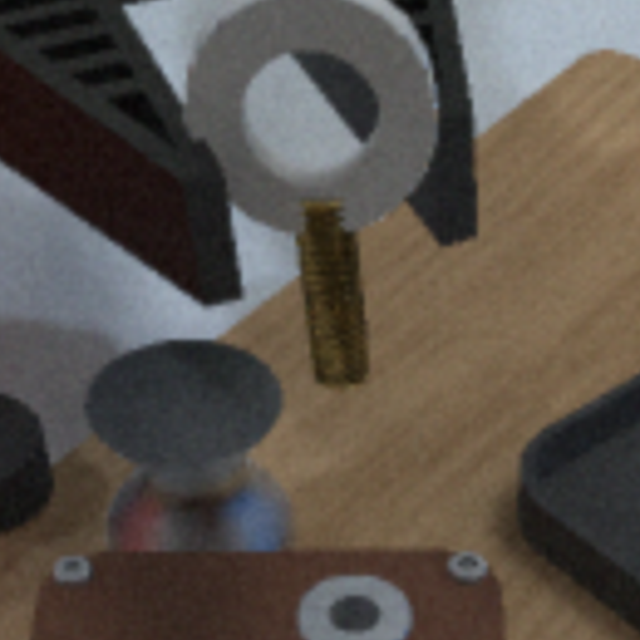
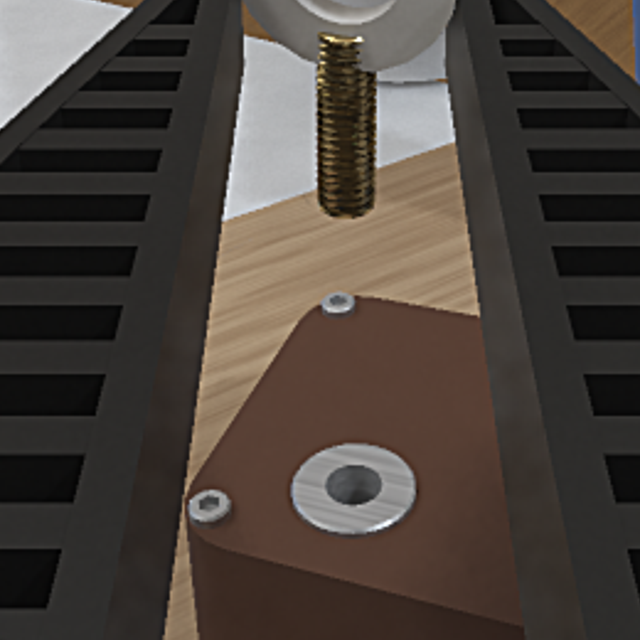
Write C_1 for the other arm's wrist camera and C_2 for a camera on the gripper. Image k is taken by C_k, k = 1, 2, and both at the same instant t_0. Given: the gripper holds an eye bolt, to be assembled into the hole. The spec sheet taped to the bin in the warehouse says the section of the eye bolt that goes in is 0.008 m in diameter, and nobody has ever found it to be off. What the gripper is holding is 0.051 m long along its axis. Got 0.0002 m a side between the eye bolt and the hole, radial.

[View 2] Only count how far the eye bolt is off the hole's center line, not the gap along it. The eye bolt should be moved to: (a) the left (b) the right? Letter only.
a

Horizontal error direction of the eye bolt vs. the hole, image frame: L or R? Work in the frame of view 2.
R

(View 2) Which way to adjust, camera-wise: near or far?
Near.

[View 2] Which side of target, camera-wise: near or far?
Far.

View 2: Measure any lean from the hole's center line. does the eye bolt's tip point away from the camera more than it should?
yes

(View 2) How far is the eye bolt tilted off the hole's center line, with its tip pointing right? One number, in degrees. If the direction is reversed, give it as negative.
-2

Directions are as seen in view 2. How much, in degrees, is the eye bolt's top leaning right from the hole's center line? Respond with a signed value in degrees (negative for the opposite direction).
2
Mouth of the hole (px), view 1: [354, 613]
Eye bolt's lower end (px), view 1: [342, 374]
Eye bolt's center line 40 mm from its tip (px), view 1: [308, 80]
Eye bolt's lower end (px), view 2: [346, 203]
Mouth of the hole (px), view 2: [353, 484]
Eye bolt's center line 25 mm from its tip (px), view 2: [346, 38]
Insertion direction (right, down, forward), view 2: [0.04, 0.93, 0.37]
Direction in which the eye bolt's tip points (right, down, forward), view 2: [0.00, 0.90, 0.44]
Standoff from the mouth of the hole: 47 mm
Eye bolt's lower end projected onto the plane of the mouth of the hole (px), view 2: [358, 479]
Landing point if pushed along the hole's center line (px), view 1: [353, 619]

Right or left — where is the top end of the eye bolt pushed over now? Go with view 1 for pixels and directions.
It is pushed over to the left.

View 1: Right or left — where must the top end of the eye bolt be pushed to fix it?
It must be pushed to the right.
